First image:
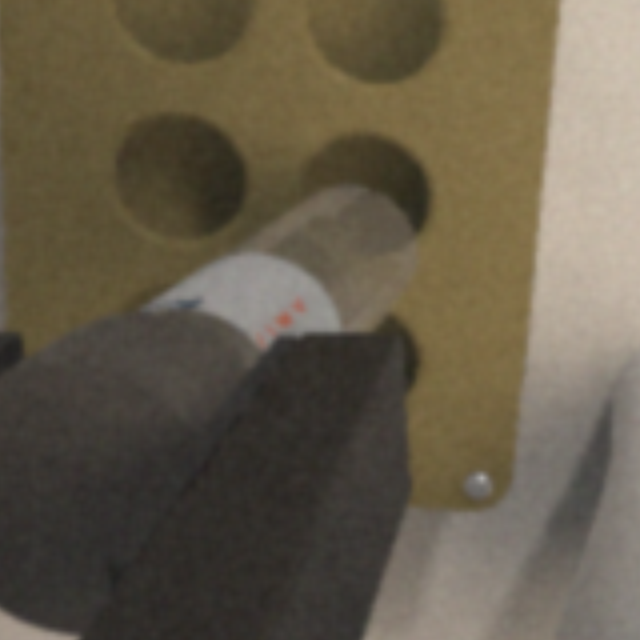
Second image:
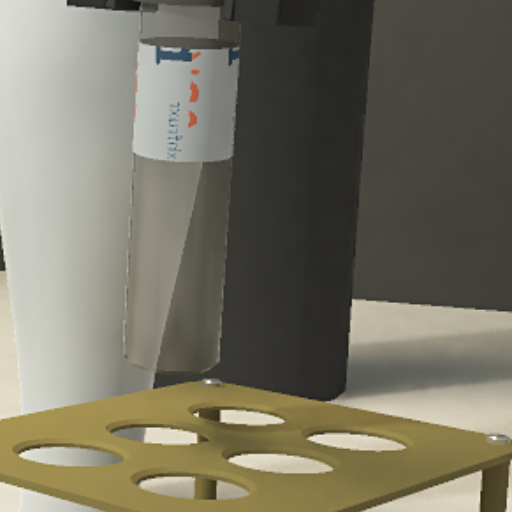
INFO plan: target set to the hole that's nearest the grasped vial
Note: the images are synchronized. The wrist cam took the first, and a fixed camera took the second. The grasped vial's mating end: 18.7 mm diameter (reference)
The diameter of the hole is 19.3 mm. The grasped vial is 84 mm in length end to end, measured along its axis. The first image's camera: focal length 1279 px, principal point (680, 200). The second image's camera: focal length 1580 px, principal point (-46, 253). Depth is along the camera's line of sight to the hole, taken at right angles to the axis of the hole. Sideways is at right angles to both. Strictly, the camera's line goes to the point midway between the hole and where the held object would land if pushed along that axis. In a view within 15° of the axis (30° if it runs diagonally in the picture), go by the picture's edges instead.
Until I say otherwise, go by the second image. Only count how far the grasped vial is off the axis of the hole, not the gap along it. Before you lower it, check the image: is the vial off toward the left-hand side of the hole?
No
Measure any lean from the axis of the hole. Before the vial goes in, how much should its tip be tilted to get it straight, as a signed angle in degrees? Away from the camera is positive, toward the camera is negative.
-8°
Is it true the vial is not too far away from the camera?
No
